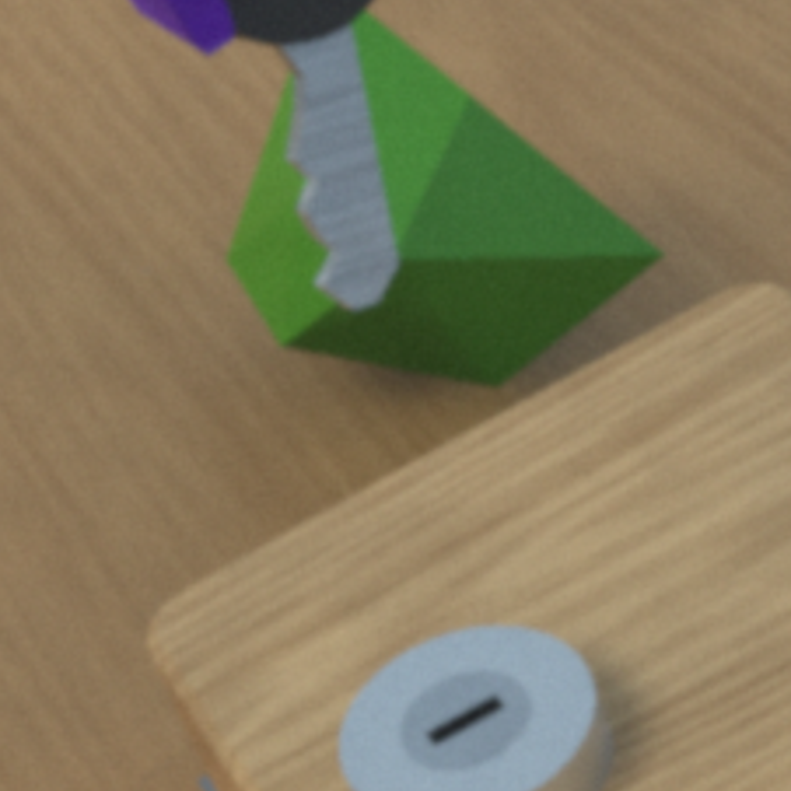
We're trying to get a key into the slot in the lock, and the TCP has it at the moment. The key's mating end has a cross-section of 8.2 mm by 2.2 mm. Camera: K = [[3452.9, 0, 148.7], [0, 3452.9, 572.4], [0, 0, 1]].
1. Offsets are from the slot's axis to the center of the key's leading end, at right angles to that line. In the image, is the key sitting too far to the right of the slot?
Yes

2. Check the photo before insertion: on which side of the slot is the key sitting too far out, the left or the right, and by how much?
The right, 5.3 mm

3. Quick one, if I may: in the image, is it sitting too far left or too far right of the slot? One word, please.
right

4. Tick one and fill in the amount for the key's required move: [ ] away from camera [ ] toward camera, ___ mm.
Away from camera, 3.1 mm

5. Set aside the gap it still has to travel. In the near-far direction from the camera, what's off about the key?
It's too near the camera.

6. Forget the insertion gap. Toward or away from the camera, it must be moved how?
Away from the camera

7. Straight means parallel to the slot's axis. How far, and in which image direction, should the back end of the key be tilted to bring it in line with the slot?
9.6° to the left

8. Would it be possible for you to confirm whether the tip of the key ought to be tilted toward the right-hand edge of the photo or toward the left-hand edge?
It ought to be tilted toward the right-hand edge.

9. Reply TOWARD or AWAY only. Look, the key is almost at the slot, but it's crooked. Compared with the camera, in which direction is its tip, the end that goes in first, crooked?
TOWARD

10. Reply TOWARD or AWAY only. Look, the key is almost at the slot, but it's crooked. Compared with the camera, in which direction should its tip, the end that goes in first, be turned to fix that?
AWAY
